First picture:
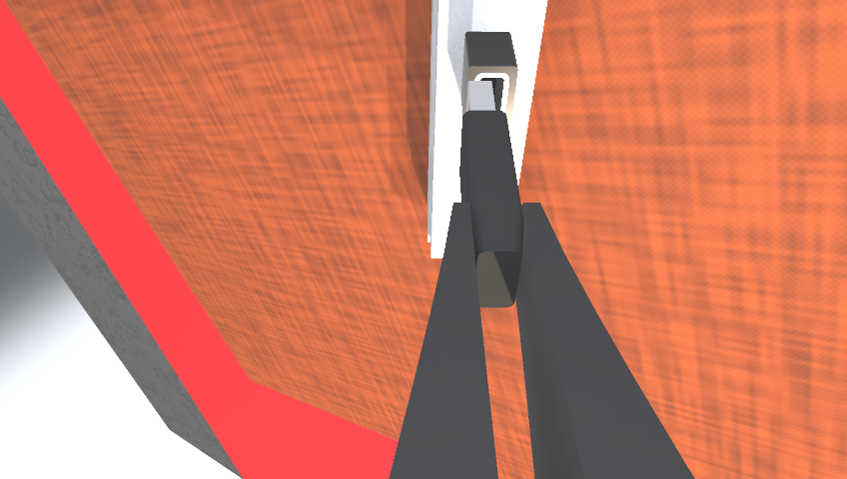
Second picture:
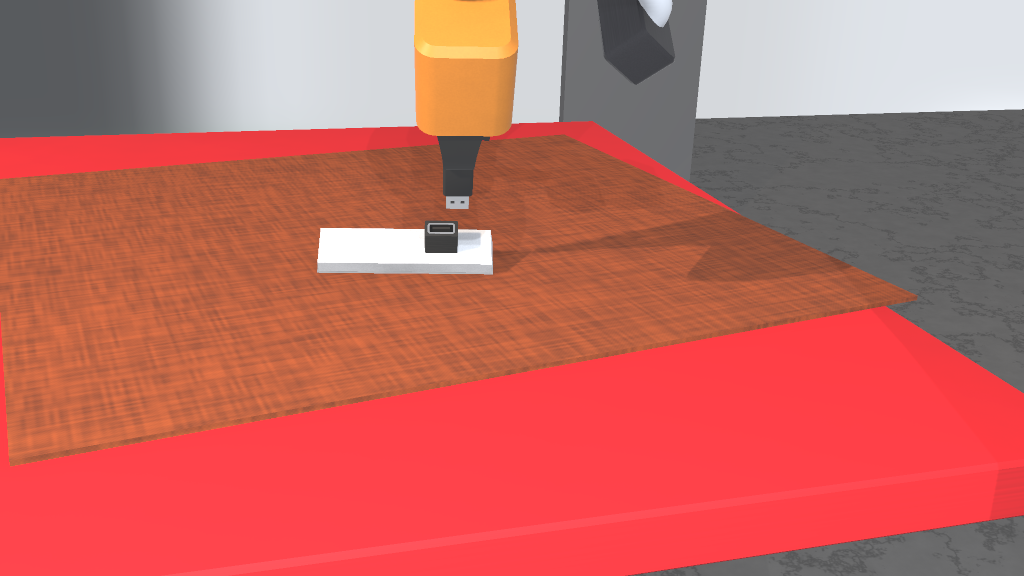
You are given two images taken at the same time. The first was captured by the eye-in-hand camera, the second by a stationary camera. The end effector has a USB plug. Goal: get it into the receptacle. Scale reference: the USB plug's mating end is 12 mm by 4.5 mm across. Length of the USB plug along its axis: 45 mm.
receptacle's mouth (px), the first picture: (489, 103)
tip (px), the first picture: (478, 107)
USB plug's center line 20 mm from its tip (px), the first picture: (485, 172)
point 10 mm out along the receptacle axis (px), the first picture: (493, 129)
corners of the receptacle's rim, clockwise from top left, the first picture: (480, 77), (504, 77), (498, 126), (476, 126)
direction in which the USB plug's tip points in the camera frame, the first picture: [0.00, -0.71, 0.70]
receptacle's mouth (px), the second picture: (441, 228)
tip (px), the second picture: (457, 205)
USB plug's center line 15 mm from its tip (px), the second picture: (457, 187)
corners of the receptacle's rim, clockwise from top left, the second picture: (429, 224), (453, 224), (453, 232), (429, 232)
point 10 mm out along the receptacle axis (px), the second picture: (441, 216)
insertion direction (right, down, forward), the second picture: [-0.06, 0.57, 0.82]
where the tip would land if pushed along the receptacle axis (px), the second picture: (456, 222)
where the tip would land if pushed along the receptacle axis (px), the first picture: (473, 68)
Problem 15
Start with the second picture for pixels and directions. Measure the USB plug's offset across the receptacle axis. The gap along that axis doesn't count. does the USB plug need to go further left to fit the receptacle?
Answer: yes
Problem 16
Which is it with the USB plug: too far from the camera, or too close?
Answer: Too far from the camera, 4.2 mm.
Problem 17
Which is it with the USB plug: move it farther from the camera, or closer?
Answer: Move it closer to the camera, 4.2 mm.
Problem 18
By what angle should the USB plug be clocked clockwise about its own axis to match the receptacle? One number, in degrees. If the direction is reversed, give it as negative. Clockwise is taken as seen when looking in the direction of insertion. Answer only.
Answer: 1
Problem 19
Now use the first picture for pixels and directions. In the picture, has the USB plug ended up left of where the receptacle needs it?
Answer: Yes
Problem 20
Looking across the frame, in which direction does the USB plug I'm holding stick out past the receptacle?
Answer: To the left.
